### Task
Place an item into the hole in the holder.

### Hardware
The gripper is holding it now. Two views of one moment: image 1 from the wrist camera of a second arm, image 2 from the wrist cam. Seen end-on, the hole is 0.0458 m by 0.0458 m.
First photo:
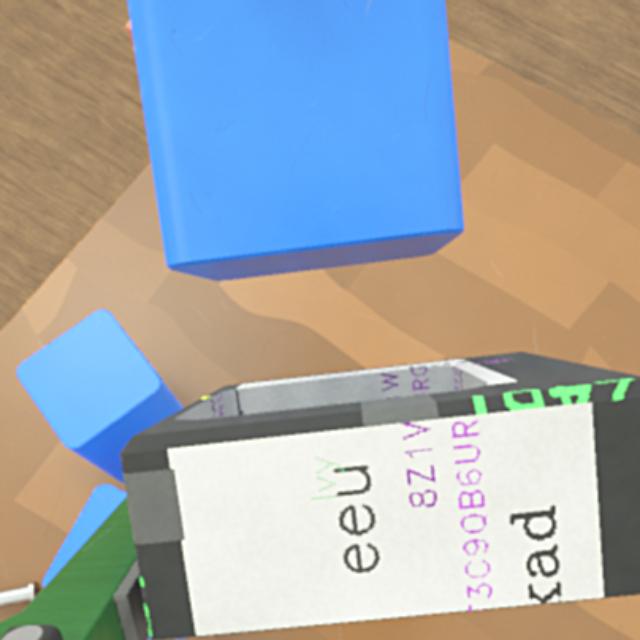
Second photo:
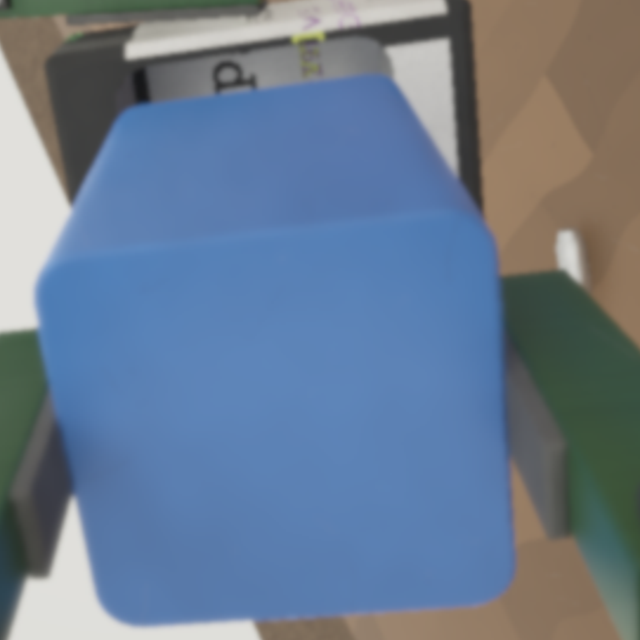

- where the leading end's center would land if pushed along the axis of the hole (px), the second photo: [268, 185]
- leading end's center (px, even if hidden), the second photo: [270, 226]
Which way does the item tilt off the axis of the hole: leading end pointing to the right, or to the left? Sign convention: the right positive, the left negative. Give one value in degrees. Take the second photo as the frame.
0
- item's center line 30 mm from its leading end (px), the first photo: [297, 68]
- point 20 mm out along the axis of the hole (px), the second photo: [267, 222]
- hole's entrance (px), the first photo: [333, 388]
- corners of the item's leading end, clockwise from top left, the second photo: [112, 111], [398, 72], [421, 335], [156, 363]
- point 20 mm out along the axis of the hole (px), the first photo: [319, 268]
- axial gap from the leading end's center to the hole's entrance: 21 mm
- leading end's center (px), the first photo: [319, 261]
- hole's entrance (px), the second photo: [265, 185]
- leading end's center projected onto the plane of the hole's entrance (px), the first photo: [334, 388]
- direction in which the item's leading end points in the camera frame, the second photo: [0.09, -0.34, 0.94]
